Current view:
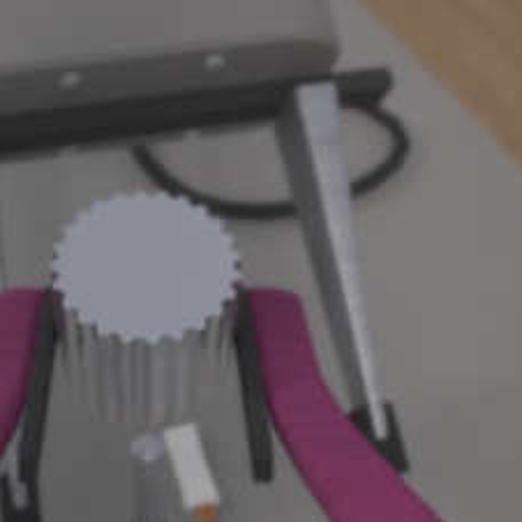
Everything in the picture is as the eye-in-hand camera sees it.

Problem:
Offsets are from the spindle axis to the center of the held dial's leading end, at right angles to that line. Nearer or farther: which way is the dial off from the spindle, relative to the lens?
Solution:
Nearer
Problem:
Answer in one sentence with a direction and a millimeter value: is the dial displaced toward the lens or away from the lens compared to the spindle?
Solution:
It is displaced 2 mm toward the lens.
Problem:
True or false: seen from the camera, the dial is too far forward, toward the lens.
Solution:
True
